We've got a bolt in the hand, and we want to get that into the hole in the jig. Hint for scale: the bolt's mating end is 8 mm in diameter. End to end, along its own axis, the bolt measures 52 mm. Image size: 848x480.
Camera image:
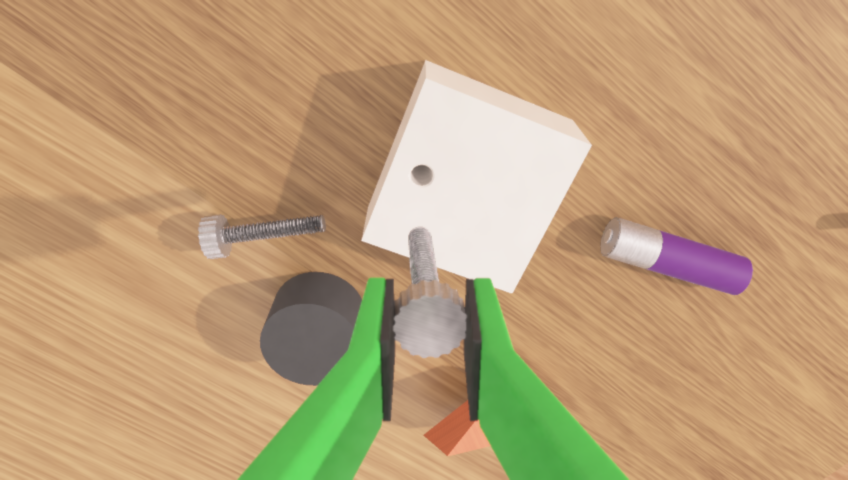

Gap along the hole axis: 0.0409 m
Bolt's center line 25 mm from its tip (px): [424, 274]
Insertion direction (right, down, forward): [0.00, -0.45, 0.90]
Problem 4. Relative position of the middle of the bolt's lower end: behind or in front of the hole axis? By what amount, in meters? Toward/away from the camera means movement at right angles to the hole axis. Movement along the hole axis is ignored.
0.0058 m behind
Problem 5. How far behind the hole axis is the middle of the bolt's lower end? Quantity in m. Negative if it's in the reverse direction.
0.0058
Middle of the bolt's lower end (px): [419, 236]
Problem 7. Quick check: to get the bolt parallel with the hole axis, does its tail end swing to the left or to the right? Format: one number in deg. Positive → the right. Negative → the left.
-3
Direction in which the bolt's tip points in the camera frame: [-0.06, -0.44, 0.89]
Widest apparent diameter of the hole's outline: 23 px
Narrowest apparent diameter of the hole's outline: 21 px
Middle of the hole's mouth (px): [421, 175]
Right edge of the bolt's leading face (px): [431, 236]
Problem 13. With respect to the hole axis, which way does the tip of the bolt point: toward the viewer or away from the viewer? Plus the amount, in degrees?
0°
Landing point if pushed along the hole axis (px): [420, 189]
